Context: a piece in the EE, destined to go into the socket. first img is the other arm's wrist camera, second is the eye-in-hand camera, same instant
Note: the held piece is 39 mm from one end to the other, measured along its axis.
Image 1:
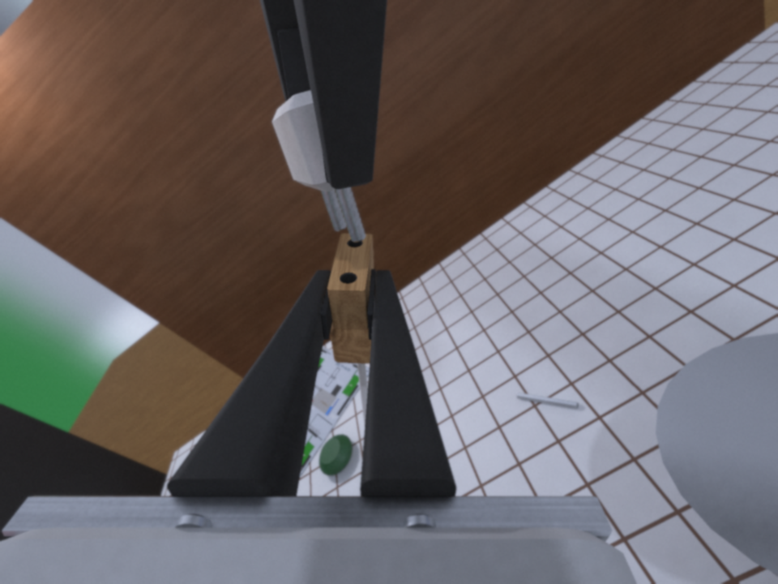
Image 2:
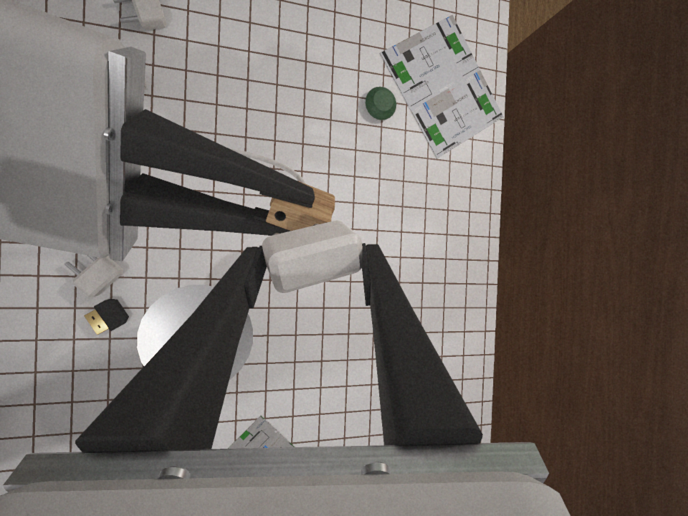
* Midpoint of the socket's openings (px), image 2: (298, 222)
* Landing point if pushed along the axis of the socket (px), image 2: (298, 222)
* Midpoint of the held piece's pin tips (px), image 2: (296, 232)
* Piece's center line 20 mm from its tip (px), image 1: (328, 169)
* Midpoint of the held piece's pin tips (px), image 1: (349, 234)
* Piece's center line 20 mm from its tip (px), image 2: (307, 247)
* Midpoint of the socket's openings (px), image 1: (351, 259)
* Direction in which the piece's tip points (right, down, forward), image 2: [-0.35, -0.38, 0.85]
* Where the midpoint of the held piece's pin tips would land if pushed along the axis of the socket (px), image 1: (351, 259)

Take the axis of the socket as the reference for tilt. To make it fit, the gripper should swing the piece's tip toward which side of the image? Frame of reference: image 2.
Right

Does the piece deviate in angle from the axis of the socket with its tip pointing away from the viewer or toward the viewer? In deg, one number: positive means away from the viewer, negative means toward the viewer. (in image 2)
14

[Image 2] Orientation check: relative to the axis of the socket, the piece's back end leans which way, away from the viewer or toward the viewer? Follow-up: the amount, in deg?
14° toward
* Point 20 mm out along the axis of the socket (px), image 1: (346, 205)

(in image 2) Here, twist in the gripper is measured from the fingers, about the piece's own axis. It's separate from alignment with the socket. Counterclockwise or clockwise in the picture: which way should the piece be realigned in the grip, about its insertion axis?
clockwise

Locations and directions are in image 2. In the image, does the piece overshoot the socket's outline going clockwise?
No.

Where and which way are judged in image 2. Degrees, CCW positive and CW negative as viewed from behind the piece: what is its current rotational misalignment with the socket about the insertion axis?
28°

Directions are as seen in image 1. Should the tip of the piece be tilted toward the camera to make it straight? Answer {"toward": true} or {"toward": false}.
{"toward": false}

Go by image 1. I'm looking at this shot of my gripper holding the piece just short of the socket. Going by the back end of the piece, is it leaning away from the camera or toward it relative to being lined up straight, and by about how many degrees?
Away from the camera, 18°
